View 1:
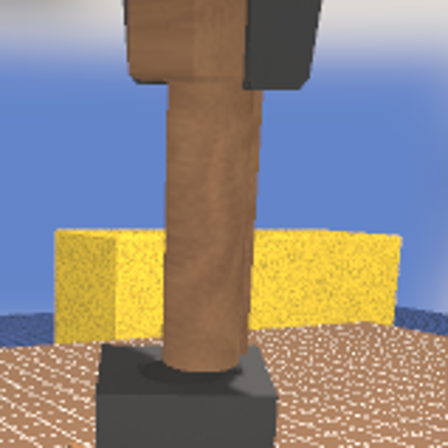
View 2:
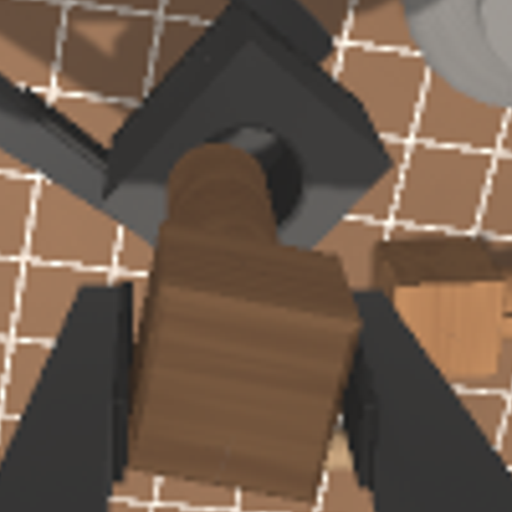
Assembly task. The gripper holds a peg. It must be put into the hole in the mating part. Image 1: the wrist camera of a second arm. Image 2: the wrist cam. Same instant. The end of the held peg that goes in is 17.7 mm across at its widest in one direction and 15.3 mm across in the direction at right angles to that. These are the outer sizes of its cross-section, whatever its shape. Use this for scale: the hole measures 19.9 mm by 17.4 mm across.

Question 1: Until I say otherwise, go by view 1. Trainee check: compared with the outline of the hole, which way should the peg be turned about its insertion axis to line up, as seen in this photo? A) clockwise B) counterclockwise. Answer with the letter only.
A

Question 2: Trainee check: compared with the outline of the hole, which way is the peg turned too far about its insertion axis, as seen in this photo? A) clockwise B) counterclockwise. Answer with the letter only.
B

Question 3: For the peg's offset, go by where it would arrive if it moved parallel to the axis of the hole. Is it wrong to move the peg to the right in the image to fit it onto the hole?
Yes

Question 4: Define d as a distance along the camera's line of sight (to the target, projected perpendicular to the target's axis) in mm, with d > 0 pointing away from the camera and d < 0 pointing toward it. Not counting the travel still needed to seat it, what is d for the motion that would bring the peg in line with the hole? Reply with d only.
3.4
